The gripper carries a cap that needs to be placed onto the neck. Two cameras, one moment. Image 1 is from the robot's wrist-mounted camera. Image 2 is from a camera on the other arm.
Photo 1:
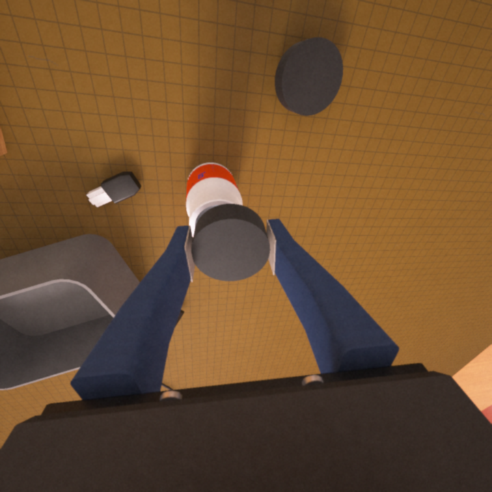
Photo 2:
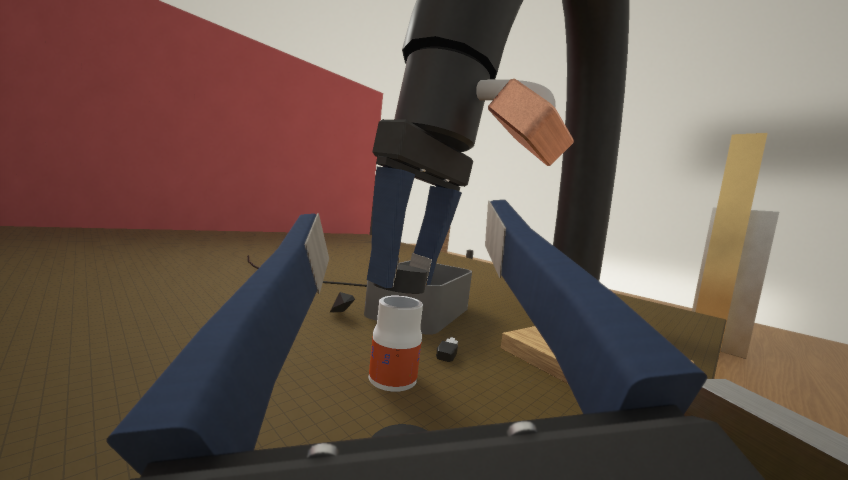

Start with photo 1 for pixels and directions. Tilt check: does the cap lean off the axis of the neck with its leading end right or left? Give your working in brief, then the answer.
Leading end at [230, 235]
10 mm back along its center line: [230, 245]
If it were straight, that would be at [232, 245]
The difference has a component of 1.9 px left
At about 1.76 px/mm, that's 1.9 / 1.76 = 1.1 mm
Its rear end leans asin(1.1 / 10) = 6° that way, so its leading end points right
Final answer: right
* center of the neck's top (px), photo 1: [218, 226]
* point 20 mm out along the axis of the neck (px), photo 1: [221, 243]
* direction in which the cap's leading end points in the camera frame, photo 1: [-0.07, -0.59, 0.80]
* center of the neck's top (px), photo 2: [401, 301]
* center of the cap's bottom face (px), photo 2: [398, 287]
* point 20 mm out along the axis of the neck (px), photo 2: [403, 278]
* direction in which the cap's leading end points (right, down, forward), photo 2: [-0.17, 0.99, 0.01]
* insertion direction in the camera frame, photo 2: [-0.11, 0.99, 0.10]
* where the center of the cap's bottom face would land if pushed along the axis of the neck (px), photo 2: [397, 303]
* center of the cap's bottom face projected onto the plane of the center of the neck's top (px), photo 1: [227, 224]
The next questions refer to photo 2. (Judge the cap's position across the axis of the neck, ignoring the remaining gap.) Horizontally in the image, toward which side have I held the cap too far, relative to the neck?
The left.
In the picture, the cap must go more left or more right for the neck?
More right
